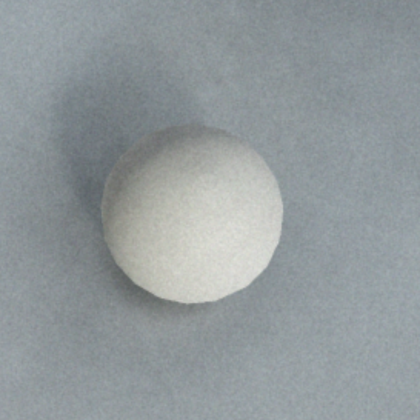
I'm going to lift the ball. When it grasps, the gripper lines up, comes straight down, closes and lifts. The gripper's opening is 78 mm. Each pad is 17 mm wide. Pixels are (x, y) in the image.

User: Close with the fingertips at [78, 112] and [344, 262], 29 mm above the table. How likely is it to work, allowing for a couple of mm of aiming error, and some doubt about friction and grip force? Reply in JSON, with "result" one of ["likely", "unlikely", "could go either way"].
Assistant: {"result": "could go either way"}
